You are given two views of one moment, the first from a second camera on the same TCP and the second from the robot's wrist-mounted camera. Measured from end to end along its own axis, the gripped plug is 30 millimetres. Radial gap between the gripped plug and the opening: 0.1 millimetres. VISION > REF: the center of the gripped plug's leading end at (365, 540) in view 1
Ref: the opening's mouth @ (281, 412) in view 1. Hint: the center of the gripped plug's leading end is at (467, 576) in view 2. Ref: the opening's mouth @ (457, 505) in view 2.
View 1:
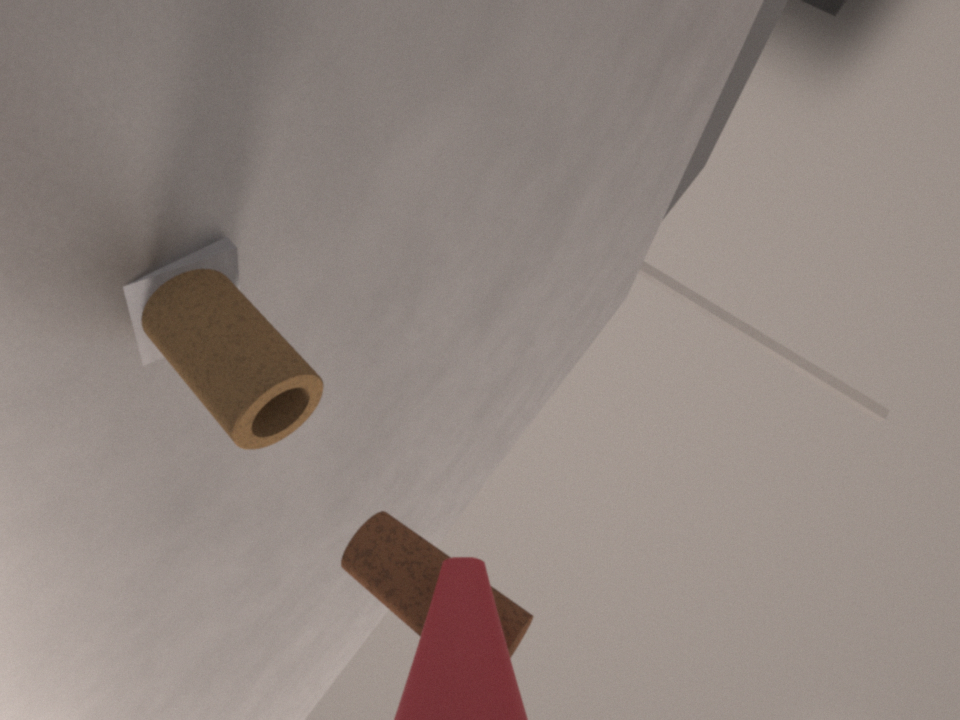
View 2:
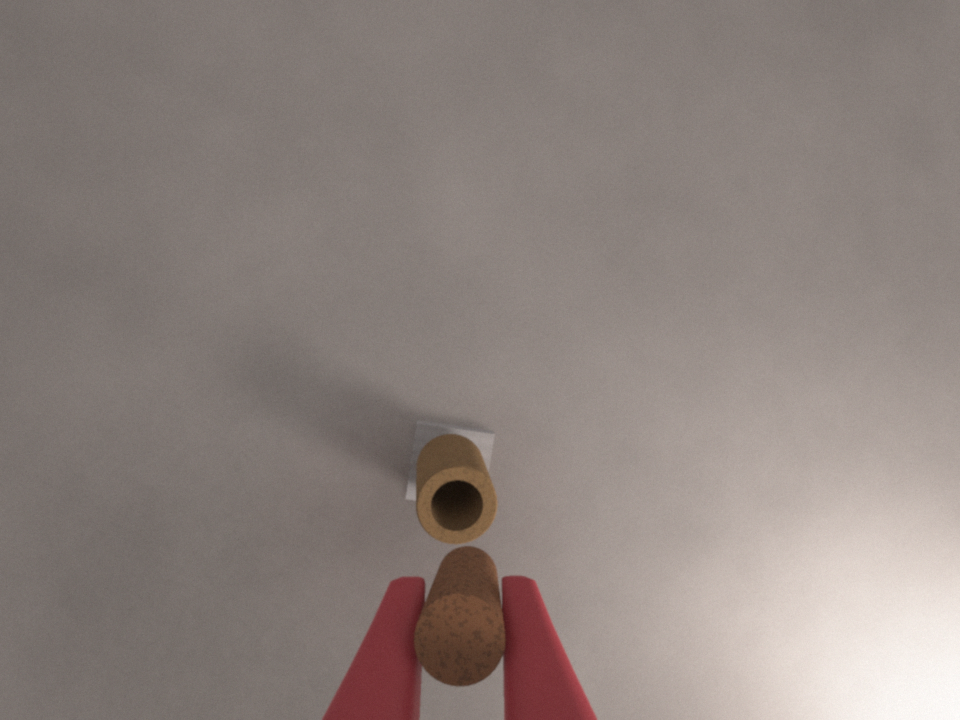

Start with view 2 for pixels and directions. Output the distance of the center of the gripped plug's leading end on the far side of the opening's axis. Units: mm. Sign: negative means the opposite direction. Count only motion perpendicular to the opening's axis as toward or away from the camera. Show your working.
View 2: leading end at (467, 576), opening at (457, 505)
View 1: leading end at (365, 540), opening at (281, 412)
Let g be the gap along the axis, d the offset away from view 2's camera, and s the offset to the right in view 2
s ≈ -0.3 mm
In view 2 it looks 13.3 mm out along the axis: 0.34 g + 0.94 d = 13.3
In view 1 it looks 25.6 mm out along the axis: 0.88 g - 0.03 d + 0.48 s = 25.6
Solving: g = 29.4 mm, d = 3.5 mm
Answer: 3.5
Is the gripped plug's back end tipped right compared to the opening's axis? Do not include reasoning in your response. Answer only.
No
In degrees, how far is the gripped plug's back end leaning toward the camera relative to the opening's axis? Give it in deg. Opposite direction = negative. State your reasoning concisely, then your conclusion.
If it were straight, the gripped plug would be seen about 26° from end-on
It's seen about 17° from end-on
Its back end leans 26 - 17 = 9° toward the camera, so its leading end points away from the camera
Answer: 9
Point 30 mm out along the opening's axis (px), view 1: (383, 528)
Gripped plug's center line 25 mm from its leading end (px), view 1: (483, 633)
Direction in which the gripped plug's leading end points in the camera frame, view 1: [-0.81, -0.48, 0.35]
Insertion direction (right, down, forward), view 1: [-0.69, -0.64, 0.34]
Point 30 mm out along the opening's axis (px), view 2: (466, 560)
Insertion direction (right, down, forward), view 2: [-0.10, -0.11, 0.99]
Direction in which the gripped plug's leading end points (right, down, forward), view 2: [0.02, 0.05, 1.00]
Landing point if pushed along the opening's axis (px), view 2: (458, 519)
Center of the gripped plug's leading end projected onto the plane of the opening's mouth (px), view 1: (265, 423)
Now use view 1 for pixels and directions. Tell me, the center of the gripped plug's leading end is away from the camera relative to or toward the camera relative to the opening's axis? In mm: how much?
Toward, 0.4 mm
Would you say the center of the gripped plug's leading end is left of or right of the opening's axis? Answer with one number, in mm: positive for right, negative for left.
-3.4
